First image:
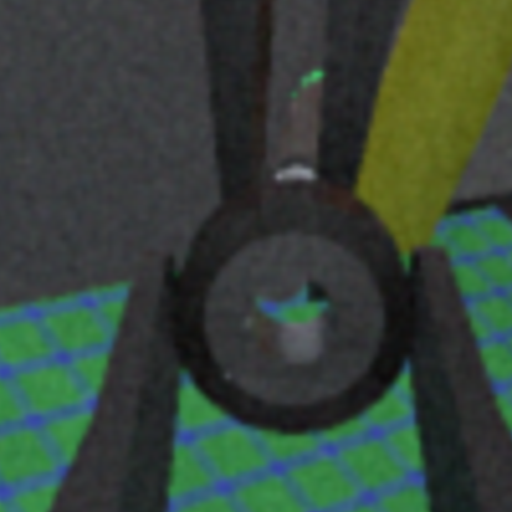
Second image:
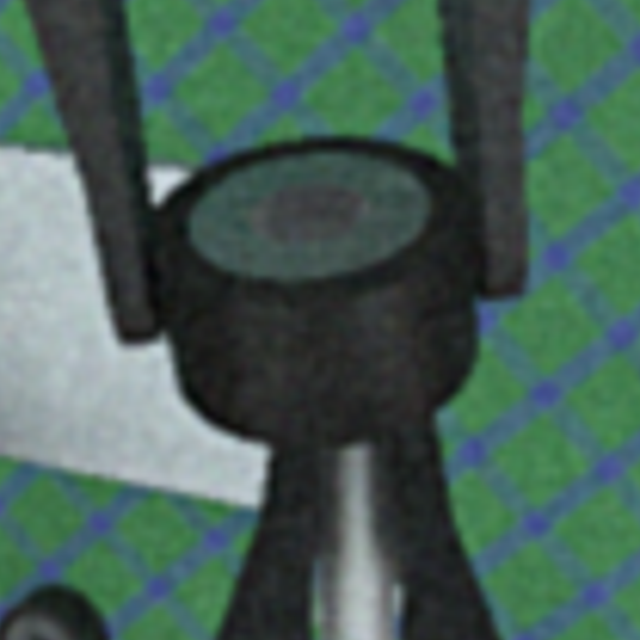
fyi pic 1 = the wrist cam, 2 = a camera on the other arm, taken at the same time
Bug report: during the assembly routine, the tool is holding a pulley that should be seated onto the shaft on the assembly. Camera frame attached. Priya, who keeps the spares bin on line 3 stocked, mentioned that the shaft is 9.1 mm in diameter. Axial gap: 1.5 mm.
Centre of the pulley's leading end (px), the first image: [293, 285]
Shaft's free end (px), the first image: [275, 272]
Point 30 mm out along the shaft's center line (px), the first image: [253, 354]
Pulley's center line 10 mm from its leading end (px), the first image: [293, 305]
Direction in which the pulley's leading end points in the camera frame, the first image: [-0.02, -0.24, 0.97]
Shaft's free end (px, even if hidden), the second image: [353, 374]
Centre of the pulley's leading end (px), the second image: [326, 356]
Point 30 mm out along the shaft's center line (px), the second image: [348, 93]
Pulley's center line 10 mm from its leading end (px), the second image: [316, 272]
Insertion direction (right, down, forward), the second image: [0.00, 0.82, 0.58]
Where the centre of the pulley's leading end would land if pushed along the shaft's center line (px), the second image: [326, 369]
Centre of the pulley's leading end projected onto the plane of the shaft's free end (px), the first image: [294, 281]

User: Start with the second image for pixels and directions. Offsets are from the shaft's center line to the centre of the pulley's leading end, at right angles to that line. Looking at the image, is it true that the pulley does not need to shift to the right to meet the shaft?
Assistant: No

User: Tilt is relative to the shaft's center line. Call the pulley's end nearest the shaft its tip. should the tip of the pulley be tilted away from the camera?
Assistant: no

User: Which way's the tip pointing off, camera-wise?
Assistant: Away from the camera.

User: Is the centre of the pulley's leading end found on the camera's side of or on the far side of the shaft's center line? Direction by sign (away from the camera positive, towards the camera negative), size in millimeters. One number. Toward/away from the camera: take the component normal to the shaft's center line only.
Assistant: +1

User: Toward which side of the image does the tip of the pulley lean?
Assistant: Right

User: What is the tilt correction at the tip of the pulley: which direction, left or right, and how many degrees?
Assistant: Left, 4.0°
